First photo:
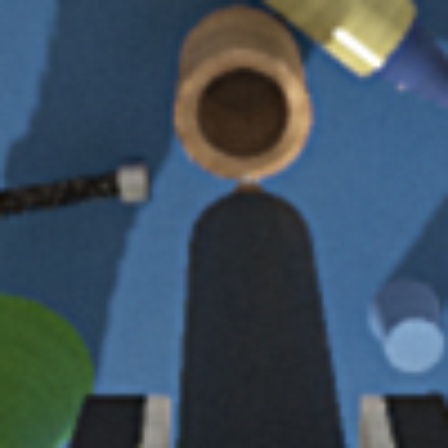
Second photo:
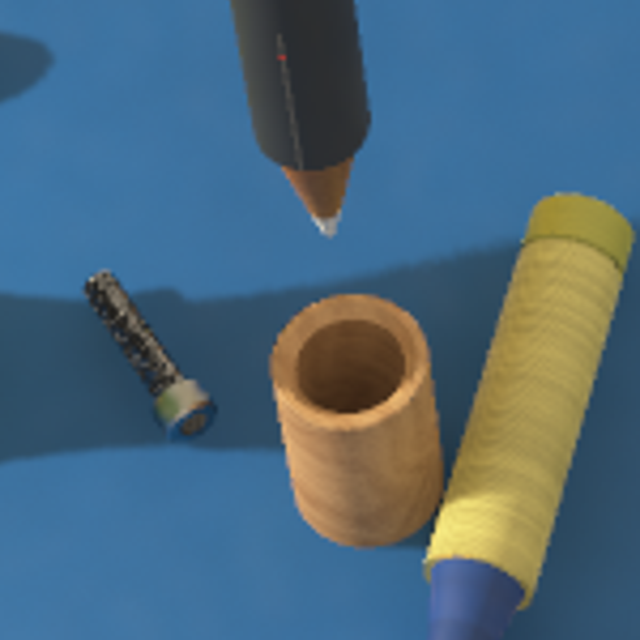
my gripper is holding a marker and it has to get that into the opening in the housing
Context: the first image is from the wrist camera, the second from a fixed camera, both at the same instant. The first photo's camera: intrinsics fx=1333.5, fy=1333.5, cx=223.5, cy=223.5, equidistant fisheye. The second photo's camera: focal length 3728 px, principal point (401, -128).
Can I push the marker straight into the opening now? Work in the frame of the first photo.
Yes. It's lined up and straight, so guide it straight in.
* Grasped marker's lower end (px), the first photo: (247, 181)
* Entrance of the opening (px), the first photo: (243, 116)
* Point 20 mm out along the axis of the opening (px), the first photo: (245, 152)
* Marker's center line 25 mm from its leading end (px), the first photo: (250, 243)
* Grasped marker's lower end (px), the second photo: (329, 232)
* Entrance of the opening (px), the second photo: (349, 359)
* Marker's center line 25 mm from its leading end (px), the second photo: (313, 130)
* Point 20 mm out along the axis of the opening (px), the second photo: (337, 286)
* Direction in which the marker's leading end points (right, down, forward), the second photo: [0.07, 0.64, 0.77]
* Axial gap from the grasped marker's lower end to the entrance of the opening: 34.3 mm
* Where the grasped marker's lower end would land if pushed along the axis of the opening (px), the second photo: (349, 359)
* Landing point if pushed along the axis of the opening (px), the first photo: (243, 116)

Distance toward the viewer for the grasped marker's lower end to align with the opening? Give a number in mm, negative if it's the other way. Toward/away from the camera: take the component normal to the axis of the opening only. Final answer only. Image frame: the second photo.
0.0
